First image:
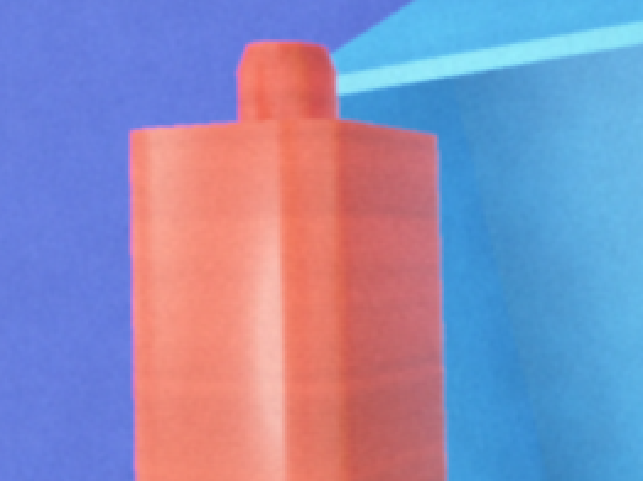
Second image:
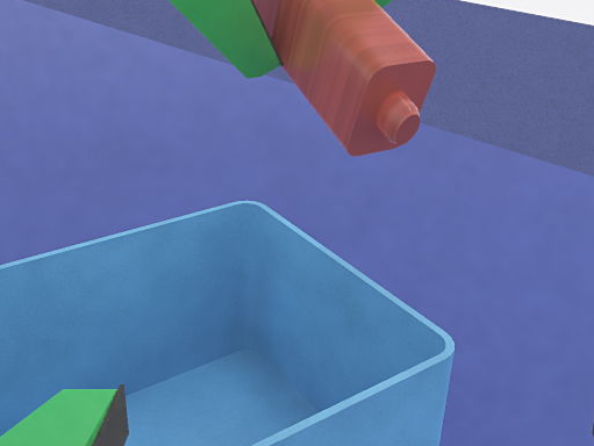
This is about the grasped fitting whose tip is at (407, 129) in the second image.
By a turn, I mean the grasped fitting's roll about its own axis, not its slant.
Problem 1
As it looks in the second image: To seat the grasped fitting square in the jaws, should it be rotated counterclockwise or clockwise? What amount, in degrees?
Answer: counterclockwise, 29°
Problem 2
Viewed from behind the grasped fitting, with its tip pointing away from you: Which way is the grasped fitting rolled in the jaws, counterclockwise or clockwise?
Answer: counterclockwise
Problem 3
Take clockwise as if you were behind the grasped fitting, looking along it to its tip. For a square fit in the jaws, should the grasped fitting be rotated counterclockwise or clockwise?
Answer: clockwise
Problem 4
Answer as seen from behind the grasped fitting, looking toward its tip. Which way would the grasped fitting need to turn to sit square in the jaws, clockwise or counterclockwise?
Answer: clockwise
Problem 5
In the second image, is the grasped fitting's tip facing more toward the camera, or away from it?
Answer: toward
